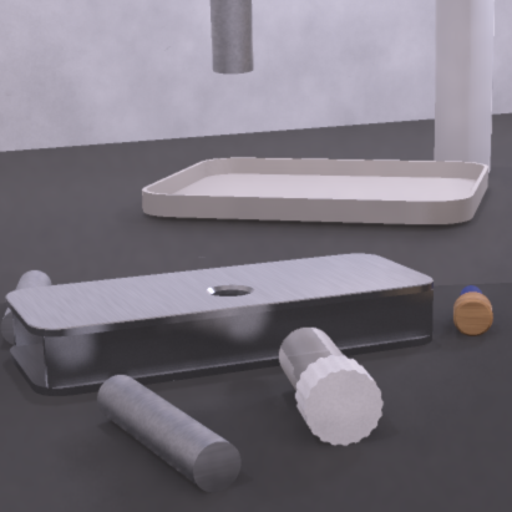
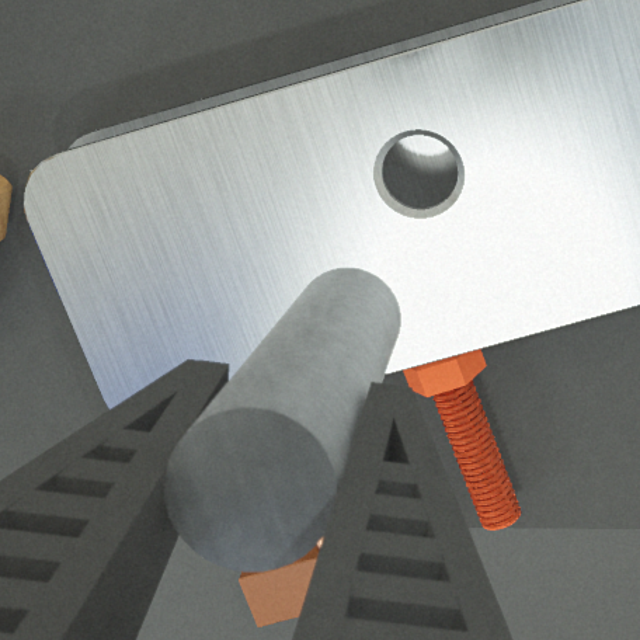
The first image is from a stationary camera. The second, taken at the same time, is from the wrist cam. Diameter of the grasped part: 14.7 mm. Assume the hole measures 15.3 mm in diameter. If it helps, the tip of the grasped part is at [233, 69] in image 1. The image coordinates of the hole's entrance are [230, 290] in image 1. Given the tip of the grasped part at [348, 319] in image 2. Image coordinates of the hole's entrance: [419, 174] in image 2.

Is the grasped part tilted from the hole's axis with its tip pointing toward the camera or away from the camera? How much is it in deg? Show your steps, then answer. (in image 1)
If it were straight, the grasped part would be seen about 87° from end-on
It's seen about 79° from end-on
Its back end leans 87 - 79 = 8° toward the camera, so its tip points away from the camera
=> 8° away
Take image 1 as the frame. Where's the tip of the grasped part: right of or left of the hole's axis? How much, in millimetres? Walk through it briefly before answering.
Tip at [233, 69], hole at [230, 290]
Gap along the axis ≈ 81.4 mm
Pushed straight in, it lands at [238, 289]
Its miss has a component of 8.3 px right
Scale that way ≈ 2.65 px/mm
Offset = 8.3 / 2.65 = 3.1 mm
=> 3.1 mm right
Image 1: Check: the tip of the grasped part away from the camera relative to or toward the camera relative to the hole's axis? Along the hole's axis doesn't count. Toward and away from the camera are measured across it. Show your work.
Image 1: tip at [233, 69], hole at [230, 290]
Image 2: tip at [348, 319], hole at [419, 174]
Let g be the gap along the axis, d the offset away from image 1's camera, and s the offset to the right in image 1
s ≈ 3.1 mm
In image 1 it looks 79.3 mm out along the axis: 0.97 g + 0.24 d = 79.3
In image 2 it looks 22.2 mm out along the axis: 0.25 g + 0.93 d + 0.26 s = 22.2
Solving: g = 81.5 mm, d = 1.1 mm
=> Away
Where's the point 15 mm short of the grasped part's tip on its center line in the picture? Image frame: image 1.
[231, 27]
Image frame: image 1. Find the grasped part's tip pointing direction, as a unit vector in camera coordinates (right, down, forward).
[0.02, 0.92, 0.40]
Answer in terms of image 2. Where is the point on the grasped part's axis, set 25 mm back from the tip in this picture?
[323, 363]
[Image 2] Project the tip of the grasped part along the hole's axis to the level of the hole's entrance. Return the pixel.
[403, 179]
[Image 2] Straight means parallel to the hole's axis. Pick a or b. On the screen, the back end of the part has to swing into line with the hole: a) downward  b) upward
a
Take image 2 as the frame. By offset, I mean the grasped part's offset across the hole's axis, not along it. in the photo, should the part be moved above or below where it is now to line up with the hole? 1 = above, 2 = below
1
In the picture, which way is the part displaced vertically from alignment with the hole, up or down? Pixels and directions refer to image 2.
Down
